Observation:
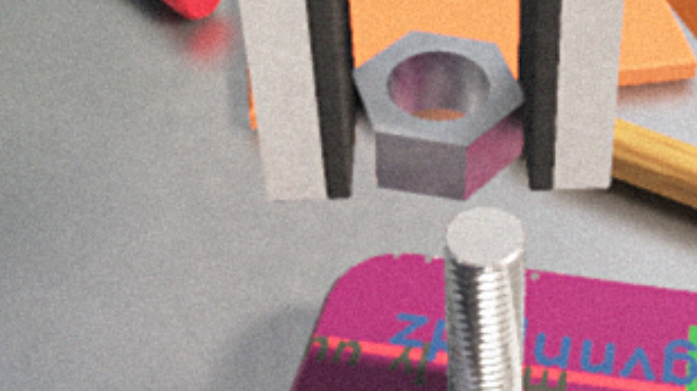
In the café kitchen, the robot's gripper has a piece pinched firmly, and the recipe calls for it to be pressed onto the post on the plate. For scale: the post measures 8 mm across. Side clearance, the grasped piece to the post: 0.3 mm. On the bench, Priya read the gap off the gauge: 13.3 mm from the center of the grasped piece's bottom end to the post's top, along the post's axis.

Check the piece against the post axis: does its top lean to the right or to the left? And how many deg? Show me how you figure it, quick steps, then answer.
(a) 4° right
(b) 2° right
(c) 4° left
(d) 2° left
Bottom at (436, 142)
10 mm back along its center line: (439, 55)
If it were straight, that would be at (433, 51)
The difference has a component of 5.5 px to the right
At about 12.38 px/mm, that's 5.5 / 12.38 = 0.4 mm
Its top leans asin(0.4 / 10) = 2° that way, so its bottom points to the left
Answer: b
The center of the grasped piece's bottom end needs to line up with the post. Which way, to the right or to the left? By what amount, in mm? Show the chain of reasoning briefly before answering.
Bottom at (436, 142), post at (484, 235)
Gap along the axis ≈ 13.3 mm
Pushed straight on, it lands at (440, 247)
Its miss has a component of 44.4 px to the left
Scale that way ≈ 10.67 px/mm
Offset = 44.4 / 10.67 = 4.2 mm
Answer: right, 4.2 mm
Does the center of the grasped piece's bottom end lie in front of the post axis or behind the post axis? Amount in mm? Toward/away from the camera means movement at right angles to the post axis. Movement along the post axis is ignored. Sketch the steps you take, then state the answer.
Bottom at (436, 142), post at (484, 235)
Gap along the axis ≈ 13.3 mm
Pushed straight on, it lands at (440, 247)
Its miss has a component of 11.1 px toward the viewer
Scale that way ≈ 7.92 px/mm
Offset = 11.1 / 7.92 = 1.4 mm
Answer: in front, 1.4 mm
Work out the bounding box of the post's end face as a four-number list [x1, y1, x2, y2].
[444, 206, 525, 265]
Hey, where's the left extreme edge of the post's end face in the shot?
(443, 236)
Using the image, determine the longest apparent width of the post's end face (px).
81 px
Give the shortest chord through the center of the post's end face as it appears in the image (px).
60 px
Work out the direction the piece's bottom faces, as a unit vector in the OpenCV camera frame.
[-0.07, 0.75, 0.66]
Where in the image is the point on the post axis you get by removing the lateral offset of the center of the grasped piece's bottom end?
(484, 130)
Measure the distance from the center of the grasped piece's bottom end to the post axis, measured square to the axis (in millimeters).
4.4 mm
